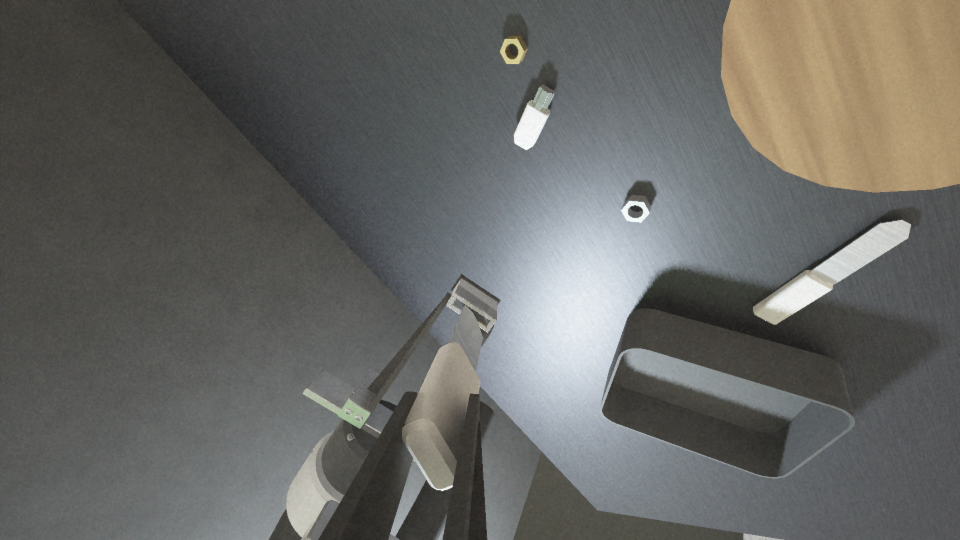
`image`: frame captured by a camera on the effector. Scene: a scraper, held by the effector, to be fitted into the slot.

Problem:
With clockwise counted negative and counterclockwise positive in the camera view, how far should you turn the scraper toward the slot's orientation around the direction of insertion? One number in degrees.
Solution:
+29°

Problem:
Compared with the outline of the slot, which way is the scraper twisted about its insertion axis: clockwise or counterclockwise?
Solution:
It's twisted clockwise.

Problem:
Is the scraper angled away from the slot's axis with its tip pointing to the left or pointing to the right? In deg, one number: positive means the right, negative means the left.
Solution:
2

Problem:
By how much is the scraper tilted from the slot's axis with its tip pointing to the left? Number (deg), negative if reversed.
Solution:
-2

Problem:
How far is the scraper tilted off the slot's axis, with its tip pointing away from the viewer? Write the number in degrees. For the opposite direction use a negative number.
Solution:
-1

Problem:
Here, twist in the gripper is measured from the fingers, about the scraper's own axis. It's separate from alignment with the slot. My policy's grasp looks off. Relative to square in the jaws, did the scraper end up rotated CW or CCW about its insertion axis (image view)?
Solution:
CCW

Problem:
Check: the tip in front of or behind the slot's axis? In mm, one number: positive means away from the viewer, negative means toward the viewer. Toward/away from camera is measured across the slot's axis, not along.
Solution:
0.4
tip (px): [474, 317]
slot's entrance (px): [471, 313]
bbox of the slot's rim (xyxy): [452, 299, 490, 326]
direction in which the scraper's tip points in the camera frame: [0.06, -0.23, 0.97]
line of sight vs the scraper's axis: 20°
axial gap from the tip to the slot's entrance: 5.3 mm
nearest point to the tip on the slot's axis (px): [470, 315]
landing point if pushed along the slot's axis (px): [475, 314]
